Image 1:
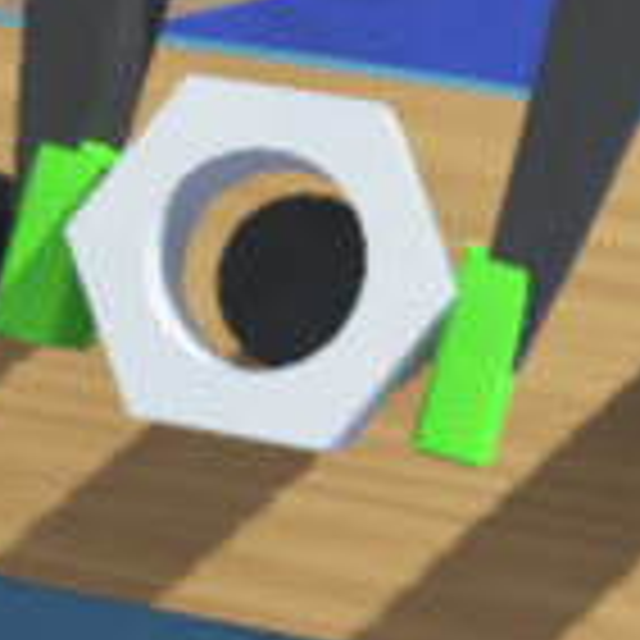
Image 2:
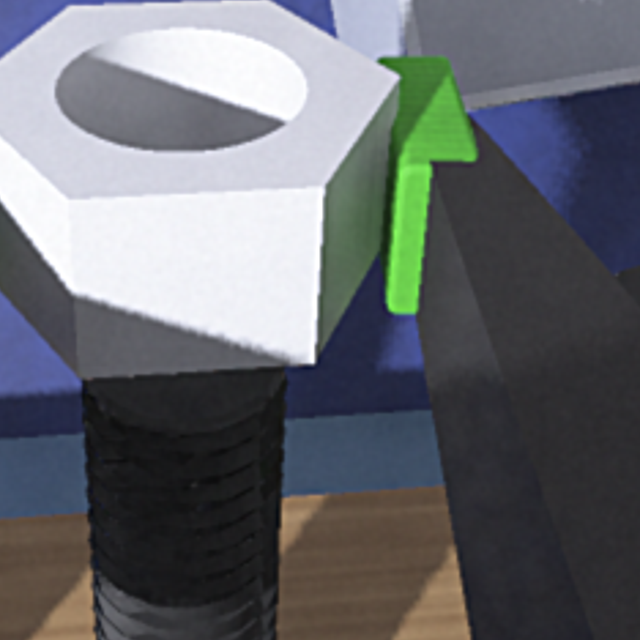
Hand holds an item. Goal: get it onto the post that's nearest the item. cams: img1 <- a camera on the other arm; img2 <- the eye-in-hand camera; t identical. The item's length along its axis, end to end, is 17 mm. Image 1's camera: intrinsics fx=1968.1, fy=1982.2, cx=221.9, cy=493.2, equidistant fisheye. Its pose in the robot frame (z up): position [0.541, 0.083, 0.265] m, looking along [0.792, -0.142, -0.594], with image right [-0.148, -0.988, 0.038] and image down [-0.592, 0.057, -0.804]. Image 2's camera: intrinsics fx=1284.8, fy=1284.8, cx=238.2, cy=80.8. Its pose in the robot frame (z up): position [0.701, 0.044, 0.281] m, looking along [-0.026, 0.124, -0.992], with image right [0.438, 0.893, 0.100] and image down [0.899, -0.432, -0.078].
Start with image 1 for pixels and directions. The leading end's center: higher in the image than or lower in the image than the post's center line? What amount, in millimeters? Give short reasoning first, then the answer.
Leading end at (285, 274), post at (302, 282)
Gap along the axis ≈ 11.5 mm
Pushed straight on, it lands at (302, 282)
Its miss has a component of 0.0 px toward the bottom of the picture
Scale that way ≈ 9.43 px/mm
Offset = 0.0 / 9.43 = 0.0 mm
Answer: 0.0 mm

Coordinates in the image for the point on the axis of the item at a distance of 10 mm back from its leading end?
(268, 266)

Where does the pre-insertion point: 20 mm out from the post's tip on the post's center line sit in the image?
(271, 267)

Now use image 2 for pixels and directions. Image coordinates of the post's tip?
(183, 351)

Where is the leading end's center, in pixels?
(182, 251)

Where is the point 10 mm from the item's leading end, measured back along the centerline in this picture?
(181, 157)

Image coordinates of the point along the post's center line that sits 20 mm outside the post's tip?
(182, 171)

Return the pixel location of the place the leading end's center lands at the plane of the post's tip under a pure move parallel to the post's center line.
(183, 351)
